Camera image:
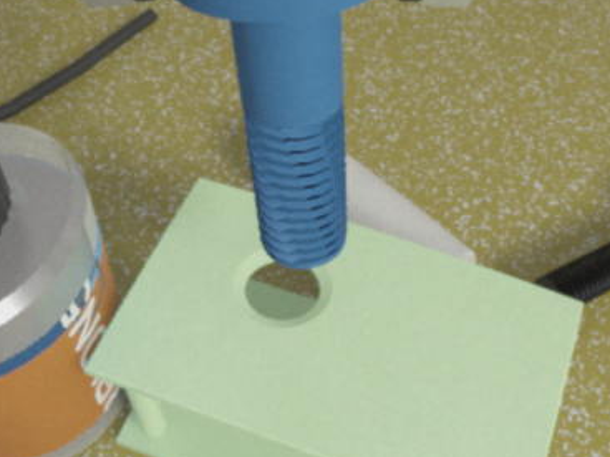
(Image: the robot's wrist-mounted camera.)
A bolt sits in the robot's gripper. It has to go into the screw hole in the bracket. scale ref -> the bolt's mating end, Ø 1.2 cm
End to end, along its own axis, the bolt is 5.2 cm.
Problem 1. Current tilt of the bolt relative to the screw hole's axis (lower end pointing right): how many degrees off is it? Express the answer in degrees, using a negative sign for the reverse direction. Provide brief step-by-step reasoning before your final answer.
Lower end at (304, 238)
30 mm back along its center line: (288, 56)
If it were straight, that would be at (310, 67)
The difference has a component of 21.4 px left
At about 9.34 px/mm, that's 21.4 / 9.34 = 2.3 mm
Its top leans asin(2.3 / 30) = 4° that way, so its lower end points right
Answer: +4
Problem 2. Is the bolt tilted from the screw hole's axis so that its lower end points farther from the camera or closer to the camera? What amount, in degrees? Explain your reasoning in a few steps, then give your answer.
If it were straight, the bolt would be seen about 38° from end-on
It's seen about 42° from end-on
Its top leans 42 - 38 = 4° farther from the camera, so its lower end points closer to the camera
Answer: closer, 4 deg
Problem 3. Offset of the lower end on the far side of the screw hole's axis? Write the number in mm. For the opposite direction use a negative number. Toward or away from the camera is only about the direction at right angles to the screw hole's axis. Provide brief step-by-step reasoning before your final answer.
Lower end at (304, 238), screw hole at (282, 285)
Gap along the axis ≈ 25.8 mm
Pushed straight in, it lands at (300, 336)
Its miss has a component of 50.8 px closer to the camera
Scale that way ≈ 5.01 px/mm
Offset = 50.8 / 5.01 = 10.1 mm
Answer: -10.1
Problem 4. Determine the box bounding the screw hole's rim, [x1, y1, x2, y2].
[244, 254, 320, 317]
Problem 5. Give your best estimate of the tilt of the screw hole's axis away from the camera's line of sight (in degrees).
35 deg
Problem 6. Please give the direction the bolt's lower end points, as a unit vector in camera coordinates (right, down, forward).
[0.07, 0.49, 0.87]
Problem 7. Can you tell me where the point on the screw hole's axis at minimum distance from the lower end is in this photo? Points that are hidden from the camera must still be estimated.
(282, 183)
